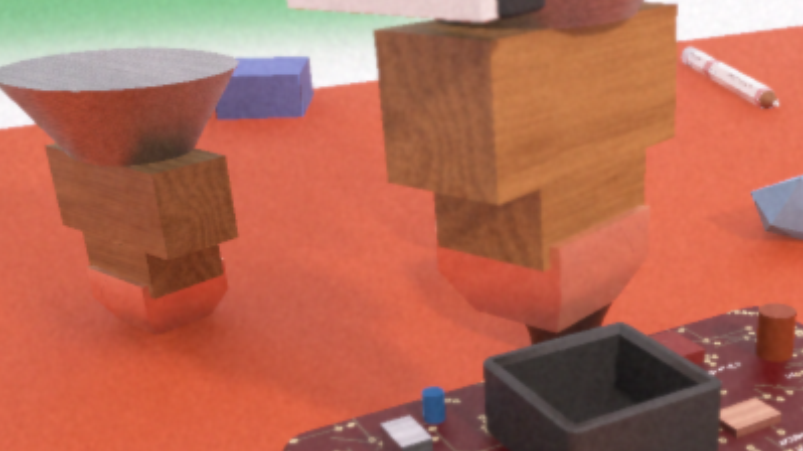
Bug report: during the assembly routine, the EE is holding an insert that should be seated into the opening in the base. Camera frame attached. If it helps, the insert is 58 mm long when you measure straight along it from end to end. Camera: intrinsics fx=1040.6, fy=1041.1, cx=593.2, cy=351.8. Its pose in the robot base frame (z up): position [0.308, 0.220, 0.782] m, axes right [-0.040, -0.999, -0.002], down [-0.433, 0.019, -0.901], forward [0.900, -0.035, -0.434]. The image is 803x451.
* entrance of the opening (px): [599, 369]
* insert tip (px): [546, 305]
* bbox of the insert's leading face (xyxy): [475, 280, 616, 333]
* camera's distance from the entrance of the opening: 15.5 cm
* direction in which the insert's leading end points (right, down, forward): [0.01, 0.91, 0.42]
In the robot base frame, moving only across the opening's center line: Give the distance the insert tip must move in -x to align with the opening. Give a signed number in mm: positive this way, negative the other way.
+1.1
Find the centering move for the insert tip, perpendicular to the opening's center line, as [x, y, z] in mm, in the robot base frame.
[-1.1, -7.7, 0.0]
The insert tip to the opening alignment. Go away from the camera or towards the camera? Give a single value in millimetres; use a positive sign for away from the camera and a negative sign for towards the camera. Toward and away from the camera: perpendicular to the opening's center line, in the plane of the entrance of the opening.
-1.0
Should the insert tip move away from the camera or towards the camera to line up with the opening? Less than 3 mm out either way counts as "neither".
neither
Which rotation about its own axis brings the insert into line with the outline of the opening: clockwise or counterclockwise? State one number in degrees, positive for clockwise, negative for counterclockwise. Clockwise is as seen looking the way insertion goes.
+22
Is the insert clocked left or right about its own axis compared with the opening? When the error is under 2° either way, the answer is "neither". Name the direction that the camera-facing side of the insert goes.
right
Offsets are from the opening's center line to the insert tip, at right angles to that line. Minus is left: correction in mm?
7.7 mm
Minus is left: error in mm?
-7.7 mm
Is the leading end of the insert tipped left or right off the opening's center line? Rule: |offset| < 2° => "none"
none
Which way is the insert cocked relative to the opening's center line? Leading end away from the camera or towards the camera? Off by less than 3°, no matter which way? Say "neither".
neither
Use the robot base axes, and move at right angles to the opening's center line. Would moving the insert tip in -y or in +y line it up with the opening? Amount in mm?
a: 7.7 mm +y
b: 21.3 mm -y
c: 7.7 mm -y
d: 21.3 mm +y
c
